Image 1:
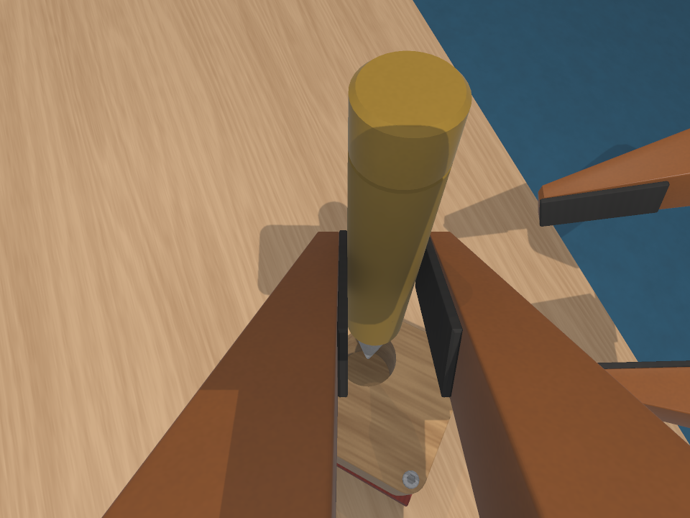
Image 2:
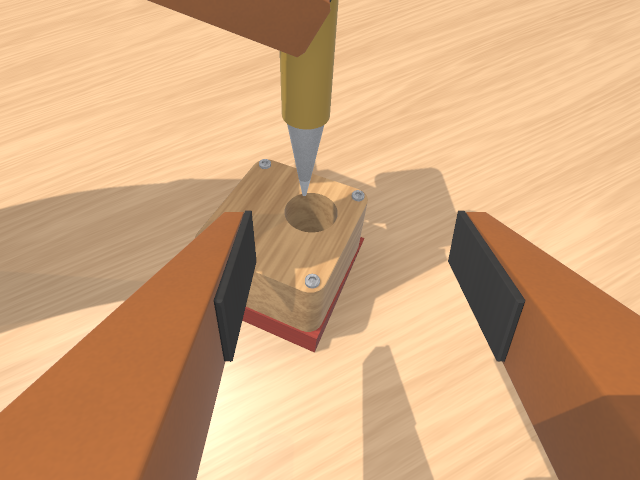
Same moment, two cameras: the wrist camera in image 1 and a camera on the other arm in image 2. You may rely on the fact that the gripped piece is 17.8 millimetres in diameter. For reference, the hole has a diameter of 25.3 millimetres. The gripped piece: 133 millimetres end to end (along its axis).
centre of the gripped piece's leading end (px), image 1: (368, 356)
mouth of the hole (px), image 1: (366, 356)
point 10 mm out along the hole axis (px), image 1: (367, 349)
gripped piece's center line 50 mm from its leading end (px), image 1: (375, 309)
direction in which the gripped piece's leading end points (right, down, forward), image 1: [0.00, 0.48, 0.88]
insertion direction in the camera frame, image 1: [0.00, 0.49, 0.87]
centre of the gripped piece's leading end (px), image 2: (304, 194)
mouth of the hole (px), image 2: (311, 211)
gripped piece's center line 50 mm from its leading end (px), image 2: (306, 95)
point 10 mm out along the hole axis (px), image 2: (311, 197)
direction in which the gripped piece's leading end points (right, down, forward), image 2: [-0.04, 0.62, 0.78]
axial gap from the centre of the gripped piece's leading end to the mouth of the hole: 11 mm
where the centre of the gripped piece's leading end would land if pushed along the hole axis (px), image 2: (303, 211)
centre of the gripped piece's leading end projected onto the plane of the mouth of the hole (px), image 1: (366, 364)
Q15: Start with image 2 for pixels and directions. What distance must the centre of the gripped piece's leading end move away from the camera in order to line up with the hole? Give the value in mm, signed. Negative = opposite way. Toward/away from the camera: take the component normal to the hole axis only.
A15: 0
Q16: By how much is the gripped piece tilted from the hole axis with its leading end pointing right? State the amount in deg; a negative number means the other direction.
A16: 0
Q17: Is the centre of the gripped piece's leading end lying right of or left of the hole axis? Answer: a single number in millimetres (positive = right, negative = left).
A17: -3
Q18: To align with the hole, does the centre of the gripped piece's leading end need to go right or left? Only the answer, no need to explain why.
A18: right
